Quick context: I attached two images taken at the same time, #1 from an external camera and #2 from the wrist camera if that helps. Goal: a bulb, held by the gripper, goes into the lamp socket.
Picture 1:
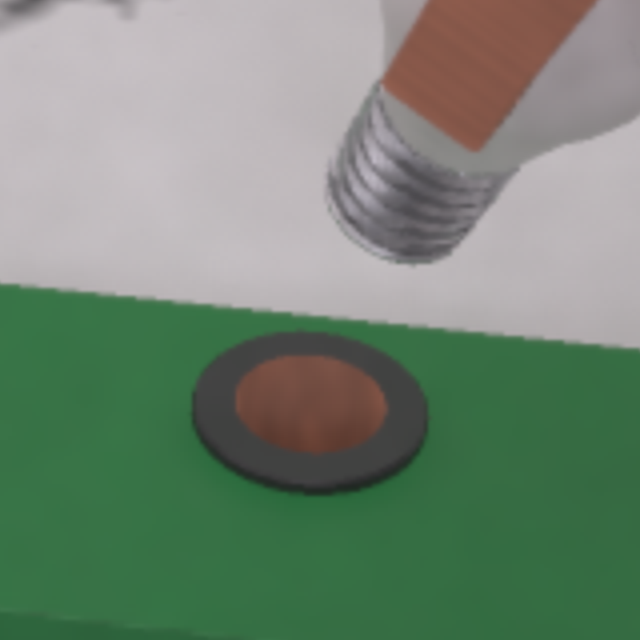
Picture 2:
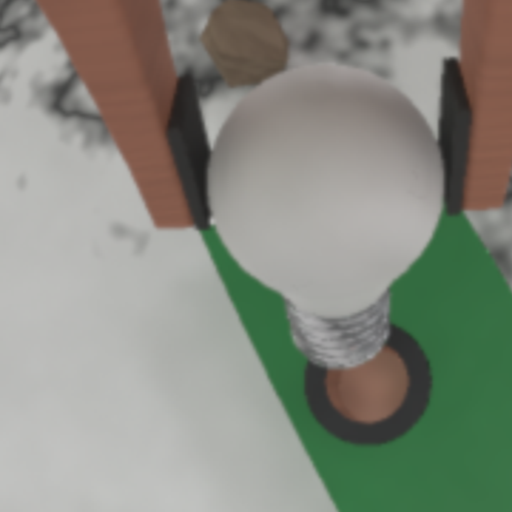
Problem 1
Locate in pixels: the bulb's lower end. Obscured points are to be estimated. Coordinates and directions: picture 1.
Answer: [394, 202]
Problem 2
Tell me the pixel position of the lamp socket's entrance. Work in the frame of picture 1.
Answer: [310, 402]
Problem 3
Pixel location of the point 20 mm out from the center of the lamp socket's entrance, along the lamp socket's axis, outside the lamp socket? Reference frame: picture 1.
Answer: [325, 265]
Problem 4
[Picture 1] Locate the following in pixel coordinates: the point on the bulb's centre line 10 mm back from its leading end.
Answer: [433, 146]
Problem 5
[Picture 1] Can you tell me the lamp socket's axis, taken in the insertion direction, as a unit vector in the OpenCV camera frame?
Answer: [0.01, 0.72, 0.69]
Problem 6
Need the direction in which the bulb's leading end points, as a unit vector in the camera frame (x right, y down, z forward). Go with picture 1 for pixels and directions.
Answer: [-0.23, 0.45, 0.86]
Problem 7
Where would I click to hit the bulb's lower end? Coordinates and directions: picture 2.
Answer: [340, 327]
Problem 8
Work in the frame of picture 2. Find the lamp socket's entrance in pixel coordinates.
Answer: [366, 381]
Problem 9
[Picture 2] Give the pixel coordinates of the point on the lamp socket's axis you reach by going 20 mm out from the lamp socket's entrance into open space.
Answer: [353, 374]
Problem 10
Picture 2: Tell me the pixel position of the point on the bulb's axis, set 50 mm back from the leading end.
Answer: [317, 100]
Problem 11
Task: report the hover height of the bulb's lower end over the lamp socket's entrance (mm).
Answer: 31 mm
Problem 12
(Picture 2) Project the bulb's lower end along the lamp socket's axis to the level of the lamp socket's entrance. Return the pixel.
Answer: [363, 348]
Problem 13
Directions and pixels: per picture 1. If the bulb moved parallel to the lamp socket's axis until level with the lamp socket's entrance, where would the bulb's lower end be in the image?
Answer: [365, 424]
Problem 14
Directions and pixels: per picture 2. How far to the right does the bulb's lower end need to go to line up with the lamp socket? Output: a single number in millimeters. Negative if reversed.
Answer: 1
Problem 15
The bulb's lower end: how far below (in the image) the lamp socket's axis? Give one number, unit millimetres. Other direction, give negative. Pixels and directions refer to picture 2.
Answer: -7
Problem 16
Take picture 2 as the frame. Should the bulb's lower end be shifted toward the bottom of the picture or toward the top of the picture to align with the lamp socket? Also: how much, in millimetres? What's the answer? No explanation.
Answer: Down, 7 mm
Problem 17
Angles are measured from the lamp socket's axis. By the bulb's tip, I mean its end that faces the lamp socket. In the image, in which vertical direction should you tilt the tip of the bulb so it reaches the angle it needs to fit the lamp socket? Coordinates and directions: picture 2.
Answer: Up
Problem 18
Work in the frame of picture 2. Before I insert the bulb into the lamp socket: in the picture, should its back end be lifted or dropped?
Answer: Dropped
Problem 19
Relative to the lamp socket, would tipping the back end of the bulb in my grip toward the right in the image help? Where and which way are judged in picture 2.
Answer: No
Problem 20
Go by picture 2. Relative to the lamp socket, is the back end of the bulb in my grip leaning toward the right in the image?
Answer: Yes
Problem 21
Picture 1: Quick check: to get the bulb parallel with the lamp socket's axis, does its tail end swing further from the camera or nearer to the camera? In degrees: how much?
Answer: Further, 16°
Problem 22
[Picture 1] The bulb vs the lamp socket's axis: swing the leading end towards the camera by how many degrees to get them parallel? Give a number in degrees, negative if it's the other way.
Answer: 16
